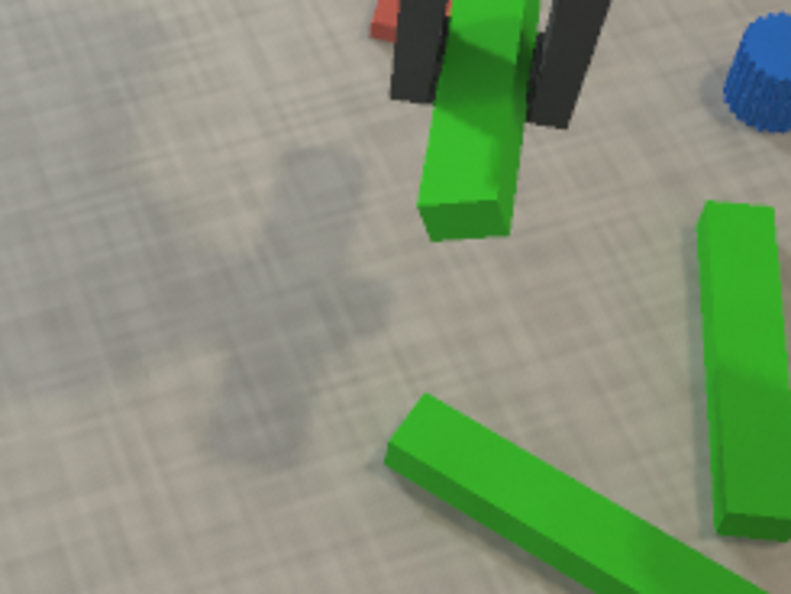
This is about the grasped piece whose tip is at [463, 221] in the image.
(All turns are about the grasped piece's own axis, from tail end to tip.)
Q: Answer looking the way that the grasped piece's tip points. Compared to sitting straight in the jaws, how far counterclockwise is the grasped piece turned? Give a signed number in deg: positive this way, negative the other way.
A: -23

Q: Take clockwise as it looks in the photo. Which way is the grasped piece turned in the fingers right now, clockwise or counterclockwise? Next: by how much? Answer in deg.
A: counterclockwise, 23 degrees

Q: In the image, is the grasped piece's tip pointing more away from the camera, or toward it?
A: toward

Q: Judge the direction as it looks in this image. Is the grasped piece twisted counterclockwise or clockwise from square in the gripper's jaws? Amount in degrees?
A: counterclockwise, 23 degrees

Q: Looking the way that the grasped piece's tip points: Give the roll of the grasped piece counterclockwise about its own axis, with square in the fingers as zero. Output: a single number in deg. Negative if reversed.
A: -23
